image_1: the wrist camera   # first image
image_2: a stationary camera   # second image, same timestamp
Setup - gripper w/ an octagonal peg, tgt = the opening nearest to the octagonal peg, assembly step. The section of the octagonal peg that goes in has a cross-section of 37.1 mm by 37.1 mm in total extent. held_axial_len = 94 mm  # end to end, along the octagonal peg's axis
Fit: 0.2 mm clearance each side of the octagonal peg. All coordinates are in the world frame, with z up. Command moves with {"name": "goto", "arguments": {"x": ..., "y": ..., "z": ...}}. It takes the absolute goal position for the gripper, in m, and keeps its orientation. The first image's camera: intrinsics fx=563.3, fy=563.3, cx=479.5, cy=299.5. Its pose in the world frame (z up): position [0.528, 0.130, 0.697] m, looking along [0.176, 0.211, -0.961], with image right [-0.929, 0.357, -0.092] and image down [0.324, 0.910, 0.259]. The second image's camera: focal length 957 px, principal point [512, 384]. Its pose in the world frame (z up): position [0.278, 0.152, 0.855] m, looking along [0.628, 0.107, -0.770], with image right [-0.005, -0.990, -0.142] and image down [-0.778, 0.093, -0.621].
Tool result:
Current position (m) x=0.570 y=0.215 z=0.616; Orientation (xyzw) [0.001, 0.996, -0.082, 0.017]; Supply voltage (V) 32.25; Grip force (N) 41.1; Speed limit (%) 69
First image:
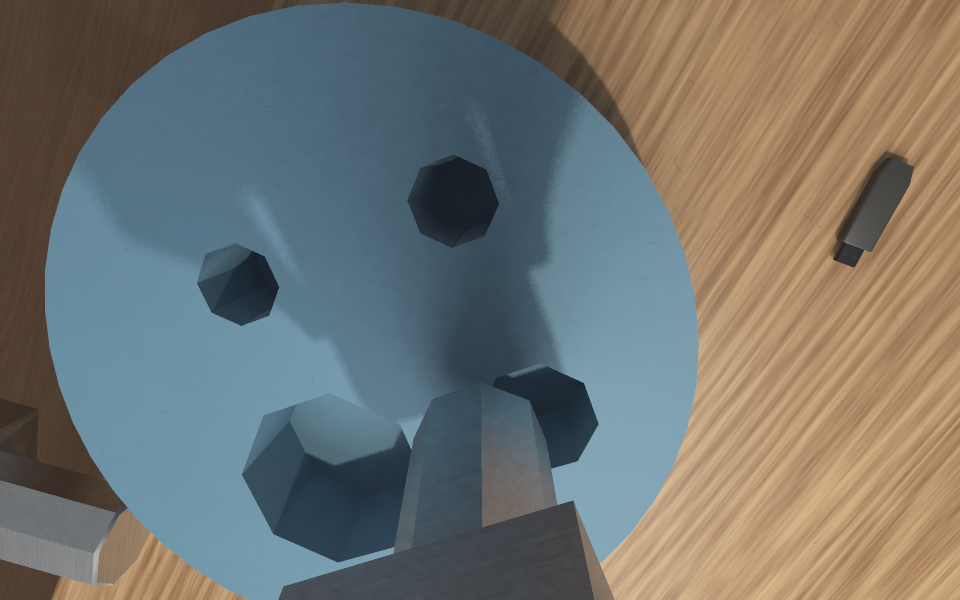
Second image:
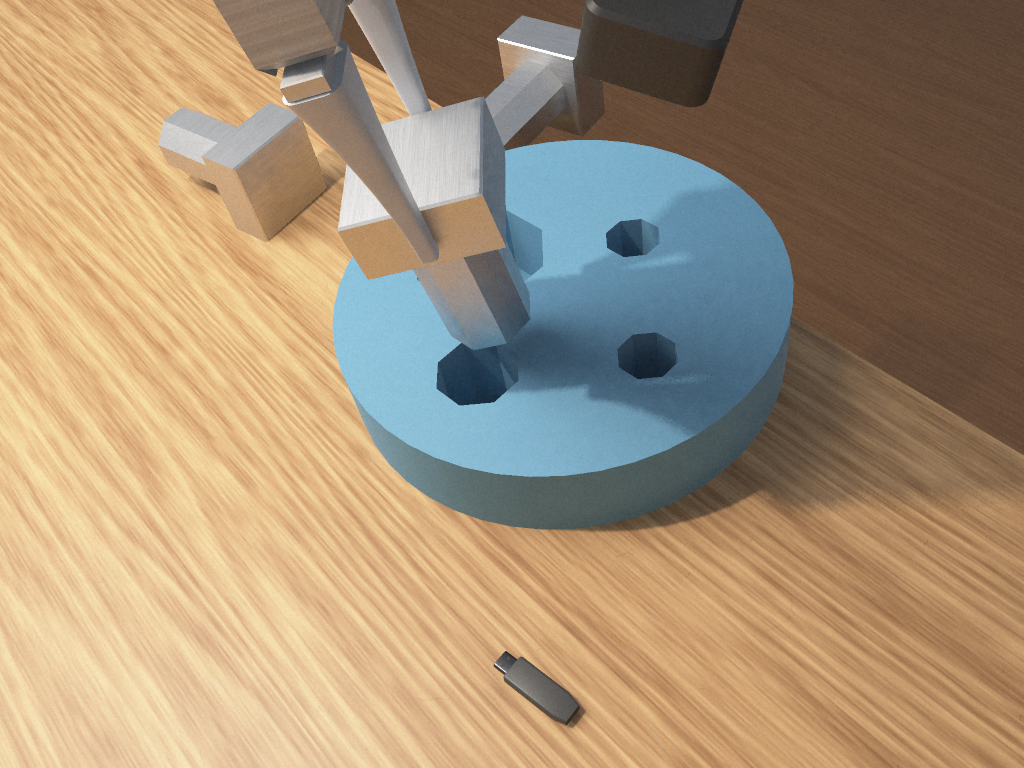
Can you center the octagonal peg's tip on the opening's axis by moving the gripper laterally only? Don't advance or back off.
{"name": "goto", "arguments": {"x": 0.555, "y": 0.224, "z": 0.616}}
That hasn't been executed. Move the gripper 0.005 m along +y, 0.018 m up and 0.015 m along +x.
{"name": "goto", "arguments": {"x": 0.585, "y": 0.220, "z": 0.634}}
